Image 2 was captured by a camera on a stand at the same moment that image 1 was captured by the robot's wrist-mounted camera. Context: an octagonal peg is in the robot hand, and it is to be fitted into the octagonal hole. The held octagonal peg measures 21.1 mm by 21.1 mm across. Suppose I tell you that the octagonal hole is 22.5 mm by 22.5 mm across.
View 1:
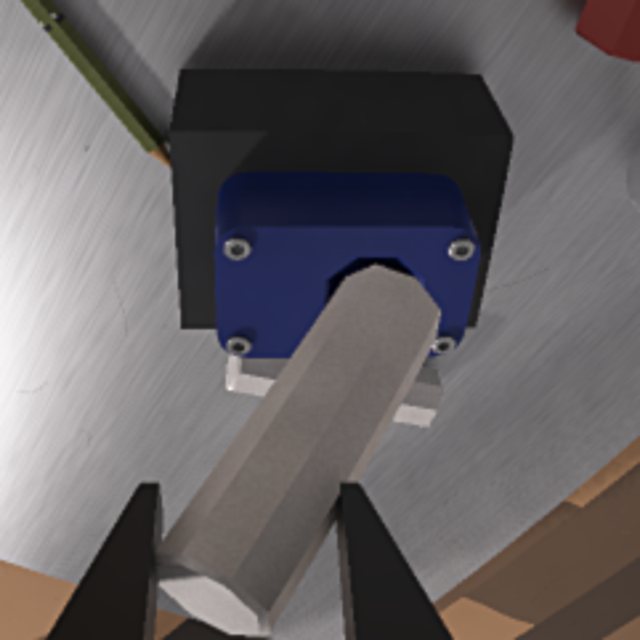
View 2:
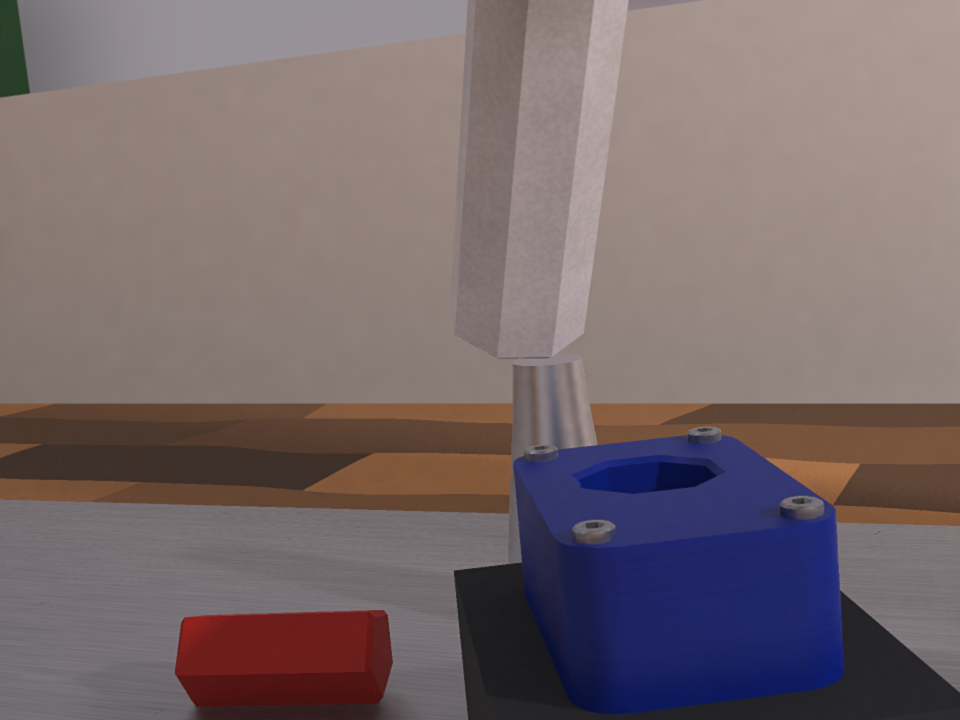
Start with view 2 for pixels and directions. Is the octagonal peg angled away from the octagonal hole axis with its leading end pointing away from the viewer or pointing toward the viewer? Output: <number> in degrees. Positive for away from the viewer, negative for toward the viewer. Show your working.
If it were straight, the octagonal peg would be seen about 83° from end-on
It's seen about 55° from end-on
Its rear end leans 83 - 55 = 28° toward the viewer, so its leading end points away from the viewer
Answer: +28
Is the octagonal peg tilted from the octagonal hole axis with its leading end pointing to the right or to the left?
Left
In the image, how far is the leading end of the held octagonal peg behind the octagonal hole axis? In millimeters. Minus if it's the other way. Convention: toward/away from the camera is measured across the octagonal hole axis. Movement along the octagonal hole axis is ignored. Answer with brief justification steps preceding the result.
View 2: leading end at (515, 324), octagonal hole at (647, 473)
View 1: leading end at (393, 305), octagonal hole at (373, 296)
Let g be the gap along the axis, d the offset away from view 2's camera, and s the offset to the right in view 2
s ≈ -19.9 mm
In view 2 it looks 25.7 mm out along the axis: 0.97 g + 0.24 d + 0.01 s = 25.7
In view 1 it looks 3.7 mm across the axis (right is positive): 0.93 d - 0.38 s = 3.7
Solving: g = 27.7 mm, d = -4.2 mm
Answer: -4.2
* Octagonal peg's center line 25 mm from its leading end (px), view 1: (342, 388)
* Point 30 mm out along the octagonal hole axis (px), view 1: (388, 381)
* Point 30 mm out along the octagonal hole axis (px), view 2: (634, 298)
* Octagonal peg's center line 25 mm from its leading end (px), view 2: (528, 192)
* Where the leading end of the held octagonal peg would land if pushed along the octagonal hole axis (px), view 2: (529, 487)
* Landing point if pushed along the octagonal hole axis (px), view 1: (377, 228)
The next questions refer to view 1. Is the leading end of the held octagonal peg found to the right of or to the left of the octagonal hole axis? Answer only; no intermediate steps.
Right
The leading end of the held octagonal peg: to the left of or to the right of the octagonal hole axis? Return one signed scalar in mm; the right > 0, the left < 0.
+4.0
